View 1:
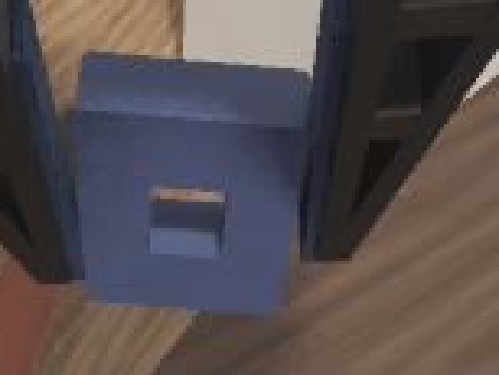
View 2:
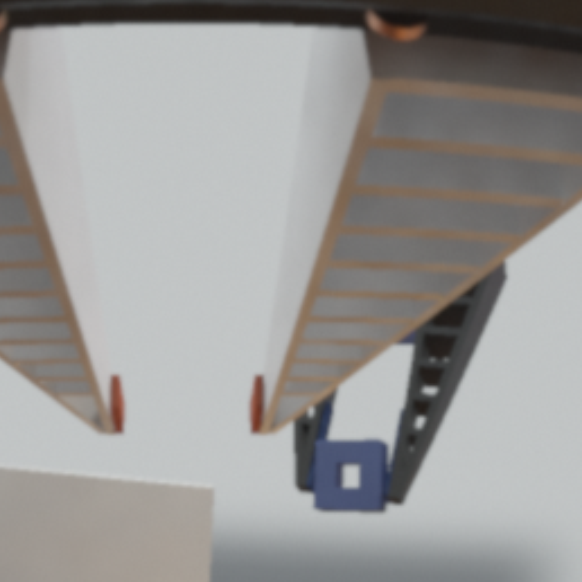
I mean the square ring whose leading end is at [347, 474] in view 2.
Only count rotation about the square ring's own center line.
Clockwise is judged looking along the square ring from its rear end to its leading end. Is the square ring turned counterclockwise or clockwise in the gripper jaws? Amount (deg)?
Clockwise, 6 deg
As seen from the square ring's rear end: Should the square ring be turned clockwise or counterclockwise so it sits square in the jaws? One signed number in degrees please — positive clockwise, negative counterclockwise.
-6
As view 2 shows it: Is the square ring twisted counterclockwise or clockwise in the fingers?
Counterclockwise
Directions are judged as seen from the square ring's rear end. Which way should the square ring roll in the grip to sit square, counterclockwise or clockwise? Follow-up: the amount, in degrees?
Counterclockwise, 6 deg
